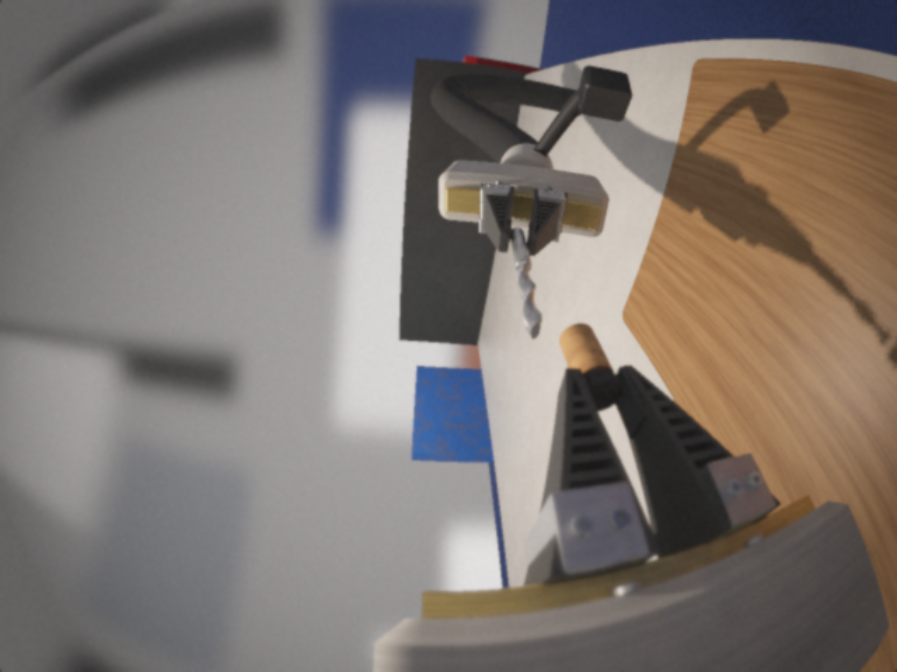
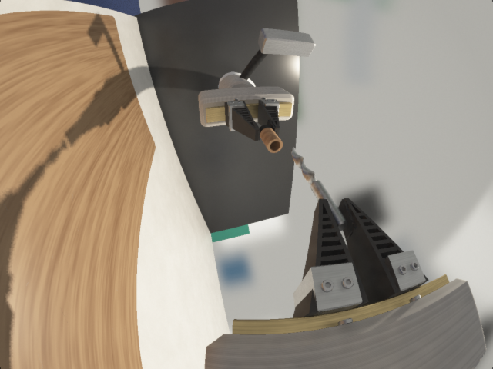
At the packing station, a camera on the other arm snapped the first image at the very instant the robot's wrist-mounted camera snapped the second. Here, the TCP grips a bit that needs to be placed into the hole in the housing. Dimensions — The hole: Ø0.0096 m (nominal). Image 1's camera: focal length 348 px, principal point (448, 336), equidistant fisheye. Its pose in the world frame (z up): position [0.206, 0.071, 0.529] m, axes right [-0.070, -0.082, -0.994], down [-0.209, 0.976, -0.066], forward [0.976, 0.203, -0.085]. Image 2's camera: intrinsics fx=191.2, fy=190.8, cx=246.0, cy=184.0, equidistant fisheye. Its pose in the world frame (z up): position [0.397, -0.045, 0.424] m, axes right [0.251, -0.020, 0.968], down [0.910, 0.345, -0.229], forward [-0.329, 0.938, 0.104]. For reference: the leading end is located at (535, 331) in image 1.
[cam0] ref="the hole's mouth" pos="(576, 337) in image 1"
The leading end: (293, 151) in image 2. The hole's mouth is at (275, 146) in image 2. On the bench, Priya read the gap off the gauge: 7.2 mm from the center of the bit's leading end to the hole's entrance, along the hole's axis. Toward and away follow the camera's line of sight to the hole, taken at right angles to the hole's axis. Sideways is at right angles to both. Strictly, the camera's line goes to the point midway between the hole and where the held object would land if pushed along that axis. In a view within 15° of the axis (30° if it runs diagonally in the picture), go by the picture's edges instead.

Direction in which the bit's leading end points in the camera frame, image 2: [-0.14, -0.61, 0.78]
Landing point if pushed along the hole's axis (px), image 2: (289, 147)
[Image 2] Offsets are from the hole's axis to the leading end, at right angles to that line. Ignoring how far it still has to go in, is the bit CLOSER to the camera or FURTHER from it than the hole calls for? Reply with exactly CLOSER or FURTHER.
FURTHER
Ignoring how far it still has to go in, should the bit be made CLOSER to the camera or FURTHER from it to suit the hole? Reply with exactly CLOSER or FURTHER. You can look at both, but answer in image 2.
CLOSER
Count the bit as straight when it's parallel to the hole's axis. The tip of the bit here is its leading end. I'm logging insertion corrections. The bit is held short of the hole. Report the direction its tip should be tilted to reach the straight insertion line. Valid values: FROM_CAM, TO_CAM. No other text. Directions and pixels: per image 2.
TO_CAM
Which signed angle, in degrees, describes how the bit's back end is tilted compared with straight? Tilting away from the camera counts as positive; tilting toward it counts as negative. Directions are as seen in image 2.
-7°
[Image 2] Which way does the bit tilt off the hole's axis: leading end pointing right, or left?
Right
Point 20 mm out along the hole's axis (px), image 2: (284, 159)
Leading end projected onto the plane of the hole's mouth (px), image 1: (539, 343)
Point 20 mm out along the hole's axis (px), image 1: (561, 307)
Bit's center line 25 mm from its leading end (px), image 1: (528, 292)
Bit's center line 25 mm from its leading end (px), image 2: (304, 167)
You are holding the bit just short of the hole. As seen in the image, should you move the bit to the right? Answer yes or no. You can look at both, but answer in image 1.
Yes
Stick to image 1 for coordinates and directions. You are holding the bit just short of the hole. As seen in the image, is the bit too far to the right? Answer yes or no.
No
